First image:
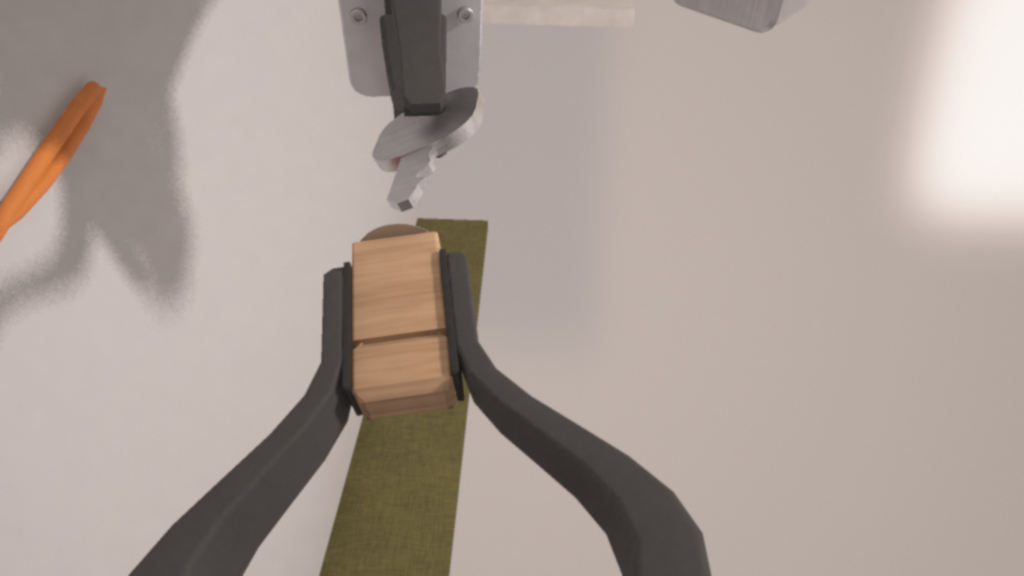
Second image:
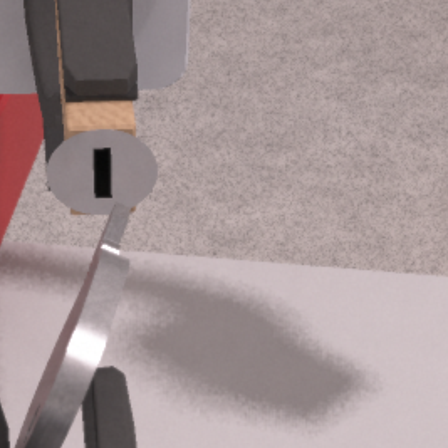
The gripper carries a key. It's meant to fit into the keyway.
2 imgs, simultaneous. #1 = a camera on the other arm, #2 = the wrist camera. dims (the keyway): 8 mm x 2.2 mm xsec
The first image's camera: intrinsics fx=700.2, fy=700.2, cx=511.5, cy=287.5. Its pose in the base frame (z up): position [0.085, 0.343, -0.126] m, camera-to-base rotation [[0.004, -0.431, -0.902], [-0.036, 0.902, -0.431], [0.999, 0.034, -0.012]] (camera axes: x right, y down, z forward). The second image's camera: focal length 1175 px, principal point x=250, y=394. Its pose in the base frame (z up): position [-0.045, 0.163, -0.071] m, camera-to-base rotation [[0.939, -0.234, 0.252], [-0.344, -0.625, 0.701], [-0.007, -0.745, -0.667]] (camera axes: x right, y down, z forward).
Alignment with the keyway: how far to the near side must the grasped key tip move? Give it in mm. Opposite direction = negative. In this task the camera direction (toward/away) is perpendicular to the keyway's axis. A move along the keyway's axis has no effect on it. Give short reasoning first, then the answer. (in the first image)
The first image: tip at x=405, y=205, keyway at x=398, y=251
The second image: tip at x=119, y=212, keyway at x=102, y=173
Let g be the gap along the axis, d the offset away from the first image's camera, and s the offset to the right in the first image
s ≈ 1.6 mm
In the first image it looks 7.9 mm out along the axis: 0.76 g - 0.65 d + 0.01 s = 7.9
In the second image it looks 1.5 mm across the axis (right is positive): -1.0 d - 0.07 s = 1.5
Solving: g = 9.0 mm, d = -1.6 mm
=> -1.6
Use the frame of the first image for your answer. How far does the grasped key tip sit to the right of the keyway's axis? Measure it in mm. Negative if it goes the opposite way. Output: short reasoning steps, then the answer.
Tip at x=405, y=205, keyway at x=398, y=251
Gap along the axis ≈ 9.0 mm
Pushed straight in, it lands at x=407, y=244
Its miss has a component of 9.6 px right
Scale that way ≈ 6.01 px/mm
Offset = 9.6 / 6.01 = 1.6 mm
=> 1.6
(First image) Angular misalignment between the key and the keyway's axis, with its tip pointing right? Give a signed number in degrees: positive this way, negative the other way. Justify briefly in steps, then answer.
Tip at x=405, y=205
30 mm back along its center line: x=428, y=129
If it were straight, that would be at x=398, y=97
The difference has a component of 29.1 px right
At about 4.93 px/mm, that's 29.1 / 4.93 = 5.9 mm
Its back end leans asin(5.9 / 30) = 11° that way, so its tip points left
=> -11
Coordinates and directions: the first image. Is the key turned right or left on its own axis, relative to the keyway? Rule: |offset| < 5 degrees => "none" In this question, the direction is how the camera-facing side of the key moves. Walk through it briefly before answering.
Across its tip, its midline runs from x=399, y=207 to x=410, y=203
Matched to the keyway, that would run from x=398, y=205 to x=411, y=205
So it's rolled about 21° left
=> Left
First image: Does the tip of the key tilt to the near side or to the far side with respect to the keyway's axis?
Near side
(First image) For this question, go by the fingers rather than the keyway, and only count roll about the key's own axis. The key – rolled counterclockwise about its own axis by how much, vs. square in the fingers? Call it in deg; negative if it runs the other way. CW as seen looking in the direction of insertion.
-29
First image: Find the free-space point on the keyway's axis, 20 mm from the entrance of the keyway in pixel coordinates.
x=394, y=169
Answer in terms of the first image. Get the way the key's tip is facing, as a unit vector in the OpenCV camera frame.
[-0.04, 0.62, -0.78]
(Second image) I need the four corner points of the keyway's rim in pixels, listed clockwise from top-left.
x=92, y=148, x=111, y=147, x=112, y=197, x=94, y=198
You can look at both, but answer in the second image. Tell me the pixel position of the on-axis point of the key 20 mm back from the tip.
x=85, y=314
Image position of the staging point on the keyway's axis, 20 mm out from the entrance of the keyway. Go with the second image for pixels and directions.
x=115, y=290
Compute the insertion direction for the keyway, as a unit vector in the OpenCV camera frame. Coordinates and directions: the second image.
[-0.15, -0.78, 0.61]
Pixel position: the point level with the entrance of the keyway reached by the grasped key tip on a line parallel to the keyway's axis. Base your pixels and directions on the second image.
x=113, y=161
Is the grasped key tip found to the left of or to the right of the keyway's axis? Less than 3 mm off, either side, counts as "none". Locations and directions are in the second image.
none
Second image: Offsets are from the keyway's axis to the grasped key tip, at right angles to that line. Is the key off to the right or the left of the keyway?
It's off to the right.
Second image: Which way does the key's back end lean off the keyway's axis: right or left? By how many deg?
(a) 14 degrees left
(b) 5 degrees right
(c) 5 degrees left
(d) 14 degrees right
a
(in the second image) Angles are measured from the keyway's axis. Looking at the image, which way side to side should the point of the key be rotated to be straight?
Left
